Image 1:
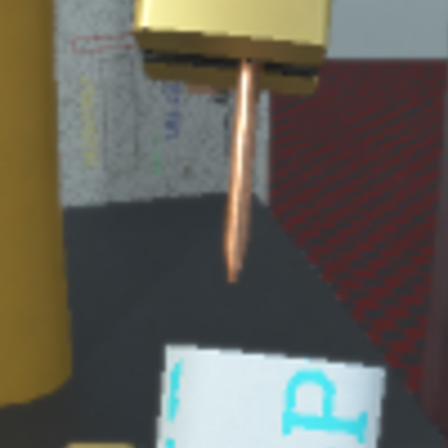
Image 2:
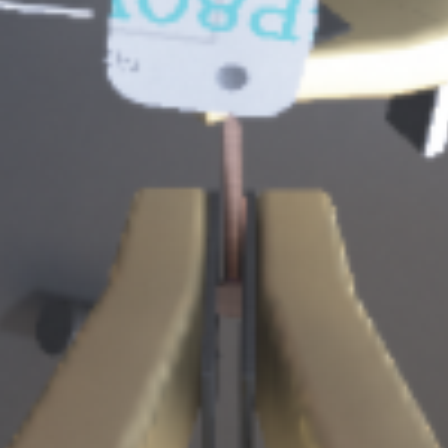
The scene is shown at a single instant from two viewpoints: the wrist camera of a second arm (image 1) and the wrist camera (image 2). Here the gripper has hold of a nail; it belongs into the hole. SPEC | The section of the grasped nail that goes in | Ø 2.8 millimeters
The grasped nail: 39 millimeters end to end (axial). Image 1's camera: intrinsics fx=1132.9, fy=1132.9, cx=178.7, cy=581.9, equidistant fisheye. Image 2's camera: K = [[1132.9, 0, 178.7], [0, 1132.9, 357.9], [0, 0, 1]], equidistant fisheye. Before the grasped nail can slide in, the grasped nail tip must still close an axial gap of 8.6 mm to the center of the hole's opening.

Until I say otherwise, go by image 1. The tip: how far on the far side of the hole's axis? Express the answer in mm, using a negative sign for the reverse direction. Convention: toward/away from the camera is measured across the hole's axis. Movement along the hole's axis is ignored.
-0.1
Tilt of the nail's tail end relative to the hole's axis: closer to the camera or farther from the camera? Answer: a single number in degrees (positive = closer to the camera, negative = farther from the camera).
1
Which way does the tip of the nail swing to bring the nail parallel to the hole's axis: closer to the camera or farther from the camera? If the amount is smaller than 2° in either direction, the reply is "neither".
neither
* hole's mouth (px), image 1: (230, 352)
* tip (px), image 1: (232, 282)
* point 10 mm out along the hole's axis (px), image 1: (238, 271)
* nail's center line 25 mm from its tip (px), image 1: (248, 84)
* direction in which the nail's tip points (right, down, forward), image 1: [-0.08, 0.97, 0.21]
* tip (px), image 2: (231, 113)
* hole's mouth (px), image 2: (231, 77)
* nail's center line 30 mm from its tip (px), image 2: (233, 252)
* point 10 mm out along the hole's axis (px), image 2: (231, 115)
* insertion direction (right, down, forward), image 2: [0.04, -0.75, 0.66]
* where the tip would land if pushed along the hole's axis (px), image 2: (232, 80)
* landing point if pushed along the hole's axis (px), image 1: (225, 351)
